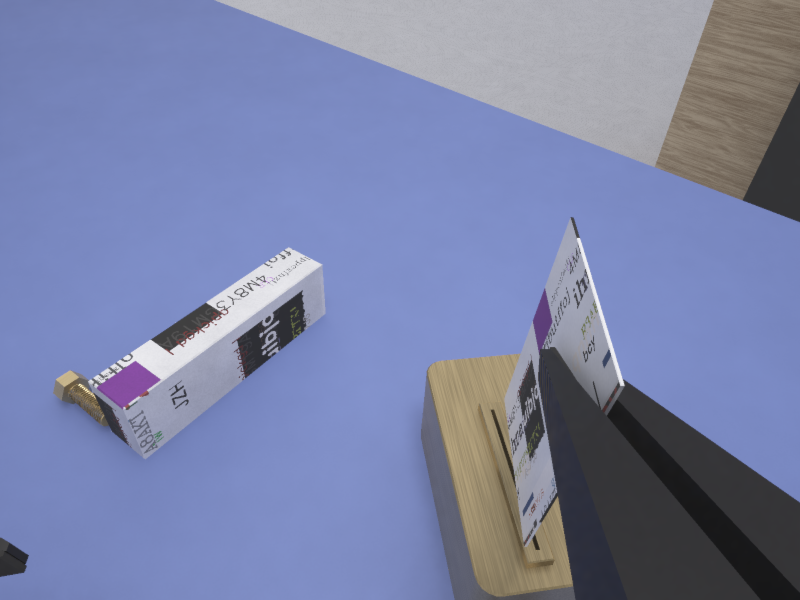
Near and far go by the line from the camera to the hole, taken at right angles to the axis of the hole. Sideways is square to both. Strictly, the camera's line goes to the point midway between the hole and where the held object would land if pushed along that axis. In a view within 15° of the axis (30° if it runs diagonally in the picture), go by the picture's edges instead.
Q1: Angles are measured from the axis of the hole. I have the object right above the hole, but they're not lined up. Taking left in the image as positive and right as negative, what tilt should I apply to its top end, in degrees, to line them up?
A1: 4°
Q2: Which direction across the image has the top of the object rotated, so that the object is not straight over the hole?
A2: Right
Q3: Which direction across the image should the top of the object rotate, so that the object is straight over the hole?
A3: Left
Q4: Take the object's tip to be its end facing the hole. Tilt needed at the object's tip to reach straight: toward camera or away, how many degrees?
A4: Toward, 4°
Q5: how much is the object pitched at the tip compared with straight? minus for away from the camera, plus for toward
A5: -4°
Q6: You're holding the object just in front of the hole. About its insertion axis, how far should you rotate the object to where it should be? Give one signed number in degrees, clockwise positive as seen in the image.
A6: -9°
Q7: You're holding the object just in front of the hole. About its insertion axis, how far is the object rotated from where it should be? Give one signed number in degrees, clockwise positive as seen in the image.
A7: +9°
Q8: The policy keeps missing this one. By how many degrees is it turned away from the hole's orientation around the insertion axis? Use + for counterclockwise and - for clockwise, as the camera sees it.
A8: -9°
